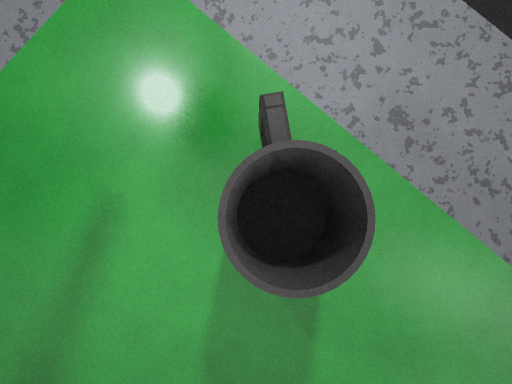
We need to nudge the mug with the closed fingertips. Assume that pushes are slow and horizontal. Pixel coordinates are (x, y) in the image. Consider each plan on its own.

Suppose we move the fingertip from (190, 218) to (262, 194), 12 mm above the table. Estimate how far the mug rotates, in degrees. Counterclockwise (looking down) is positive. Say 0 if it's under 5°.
-24

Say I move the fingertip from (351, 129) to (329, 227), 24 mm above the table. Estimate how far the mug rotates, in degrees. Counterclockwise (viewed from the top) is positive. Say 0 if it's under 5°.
-31

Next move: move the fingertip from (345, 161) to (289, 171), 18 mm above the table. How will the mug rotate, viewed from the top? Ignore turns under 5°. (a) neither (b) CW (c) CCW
c

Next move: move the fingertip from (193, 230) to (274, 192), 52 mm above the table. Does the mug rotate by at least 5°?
Yes.
